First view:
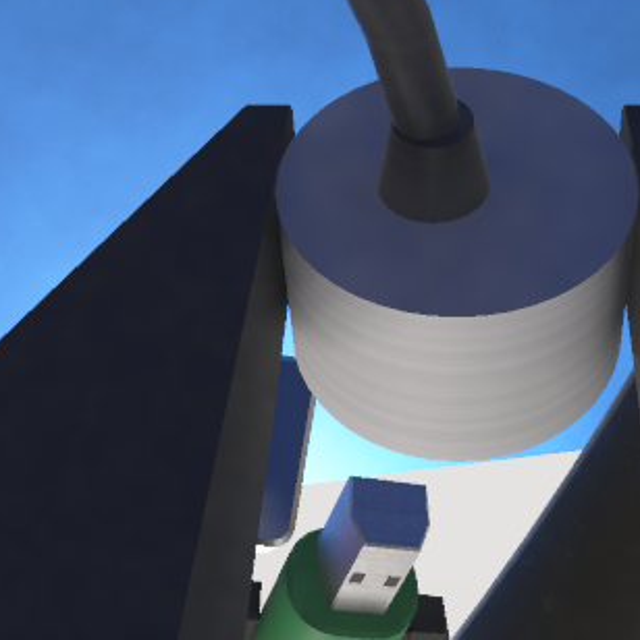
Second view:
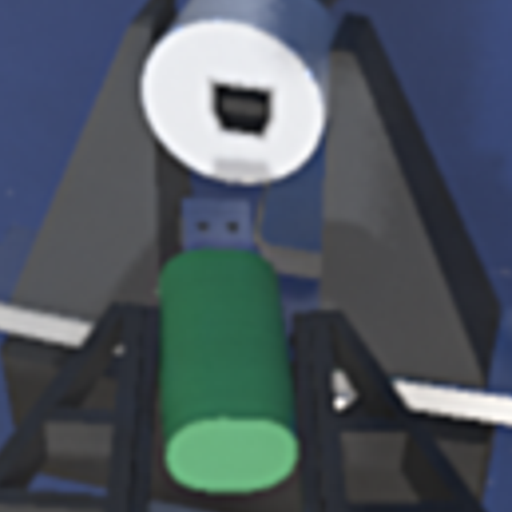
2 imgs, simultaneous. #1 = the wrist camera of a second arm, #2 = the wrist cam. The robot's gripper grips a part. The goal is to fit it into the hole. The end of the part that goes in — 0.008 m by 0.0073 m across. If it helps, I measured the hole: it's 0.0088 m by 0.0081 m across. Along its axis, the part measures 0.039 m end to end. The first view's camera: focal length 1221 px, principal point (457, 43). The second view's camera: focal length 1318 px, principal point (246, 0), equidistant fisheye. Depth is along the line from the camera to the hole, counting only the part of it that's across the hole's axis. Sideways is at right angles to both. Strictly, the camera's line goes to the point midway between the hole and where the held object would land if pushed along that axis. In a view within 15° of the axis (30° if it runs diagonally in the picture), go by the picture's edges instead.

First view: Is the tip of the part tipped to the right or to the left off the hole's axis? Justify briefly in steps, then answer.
Tip at (391, 512)
20 mm back along its center line: (332, 618)
If it were straight, that would be at (397, 620)
The difference has a component of 64.4 px to the left
At about 9.53 px/mm, that's 64.4 / 9.53 = 6.8 mm
Its back end leans asin(6.8 / 20) = 20° that way, so its tip points to the right
=> right

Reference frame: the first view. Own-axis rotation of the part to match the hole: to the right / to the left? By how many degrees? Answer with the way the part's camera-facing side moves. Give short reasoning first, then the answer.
Across its tip, its midline runs from (351, 507) to (430, 517)
Matched to the hole, that would run from (351, 504) to (430, 520)
So it's rolled about 5° to the right
=> left, 5°

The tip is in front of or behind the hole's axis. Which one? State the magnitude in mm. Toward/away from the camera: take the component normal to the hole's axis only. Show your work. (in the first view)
Tip at (391, 512), hole at (436, 327)
Gap along the axis ≈ 28.6 mm
Pushed straight in, it lands at (379, 313)
Its miss has a component of 17.0 px away from the viewer
Scale that way ≈ 9.52 px/mm
Offset = 17.0 / 9.52 = 1.8 mm
=> behind, 1.8 mm

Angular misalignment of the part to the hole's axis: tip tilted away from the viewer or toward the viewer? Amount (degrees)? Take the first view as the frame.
0°
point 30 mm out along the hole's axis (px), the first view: (439, 534)
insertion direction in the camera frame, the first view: [0.00, -0.80, -0.60]
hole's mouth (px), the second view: (241, 110)
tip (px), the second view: (213, 221)
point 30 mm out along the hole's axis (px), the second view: (174, 232)
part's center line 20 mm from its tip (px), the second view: (221, 331)
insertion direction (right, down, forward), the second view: [0.27, -0.44, 0.86]
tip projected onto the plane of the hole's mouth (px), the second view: (273, 105)

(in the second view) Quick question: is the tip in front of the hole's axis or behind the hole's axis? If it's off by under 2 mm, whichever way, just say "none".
in front

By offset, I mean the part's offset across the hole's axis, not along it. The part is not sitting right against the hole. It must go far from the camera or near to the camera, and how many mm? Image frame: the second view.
Far from the camera, by 3.3 mm.
